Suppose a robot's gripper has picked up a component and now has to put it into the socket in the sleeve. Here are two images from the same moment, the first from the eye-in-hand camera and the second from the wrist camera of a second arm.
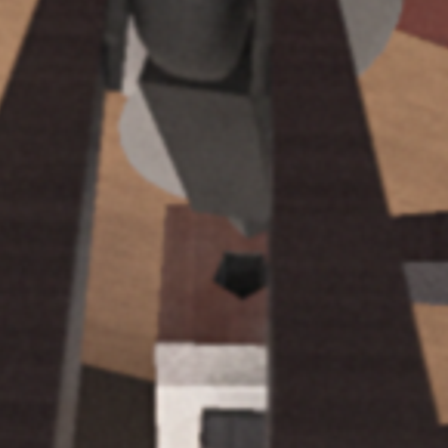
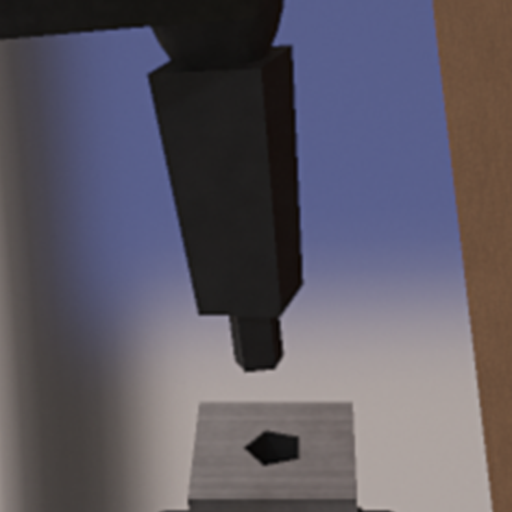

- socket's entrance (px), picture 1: (243, 273)
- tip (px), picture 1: (254, 217)
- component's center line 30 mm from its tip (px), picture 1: (201, 12)
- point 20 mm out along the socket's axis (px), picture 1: (248, 139)
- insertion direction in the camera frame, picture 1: [-0.03, 0.72, 0.69]
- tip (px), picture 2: (259, 363)
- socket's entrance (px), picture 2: (274, 447)
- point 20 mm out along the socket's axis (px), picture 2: (269, 264)
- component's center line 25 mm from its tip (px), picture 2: (224, 77)
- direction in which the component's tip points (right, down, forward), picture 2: [0.09, 0.84, 0.53]
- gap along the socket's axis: 10 mm
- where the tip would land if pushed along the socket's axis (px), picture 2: (262, 452)
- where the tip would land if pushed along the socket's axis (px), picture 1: (251, 283)
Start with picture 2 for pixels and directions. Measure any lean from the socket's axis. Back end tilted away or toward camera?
away
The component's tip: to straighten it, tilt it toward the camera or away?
Away, by 9°.
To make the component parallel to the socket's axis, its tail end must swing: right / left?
right
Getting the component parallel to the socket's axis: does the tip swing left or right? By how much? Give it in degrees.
left, 5 degrees
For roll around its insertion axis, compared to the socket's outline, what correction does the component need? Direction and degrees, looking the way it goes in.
Counterclockwise 14°
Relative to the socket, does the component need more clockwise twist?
No.
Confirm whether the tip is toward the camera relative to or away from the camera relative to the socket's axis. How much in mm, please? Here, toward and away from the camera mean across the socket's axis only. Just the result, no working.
toward, 1 mm
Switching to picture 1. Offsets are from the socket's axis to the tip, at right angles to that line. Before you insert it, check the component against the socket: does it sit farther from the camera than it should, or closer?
Closer
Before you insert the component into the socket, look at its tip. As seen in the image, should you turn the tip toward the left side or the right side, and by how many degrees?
The left side, 9 degrees
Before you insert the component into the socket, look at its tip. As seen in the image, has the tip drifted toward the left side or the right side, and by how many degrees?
The right side, 9 degrees
